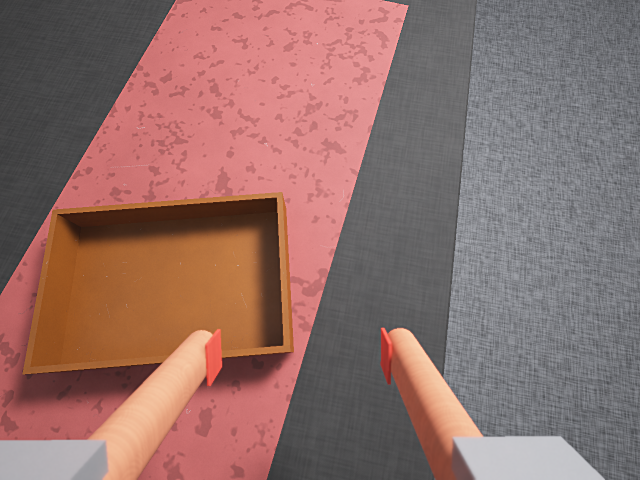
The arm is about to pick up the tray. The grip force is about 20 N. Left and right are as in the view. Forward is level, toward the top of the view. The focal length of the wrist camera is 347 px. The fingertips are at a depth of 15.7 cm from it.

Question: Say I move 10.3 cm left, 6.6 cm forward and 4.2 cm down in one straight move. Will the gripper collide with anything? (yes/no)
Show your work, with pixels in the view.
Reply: Path of the gripper's tip: (300, 347) to (144, 240)
Height above the table: 9.3 cm to 5.1 cm
Nothing is in the way.
Answer: no

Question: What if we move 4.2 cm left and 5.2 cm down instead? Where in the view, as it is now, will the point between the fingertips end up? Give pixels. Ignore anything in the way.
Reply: (236, 350)

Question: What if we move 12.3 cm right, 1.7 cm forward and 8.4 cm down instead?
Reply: (485, 325)

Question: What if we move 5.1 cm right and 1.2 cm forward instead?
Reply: (412, 320)
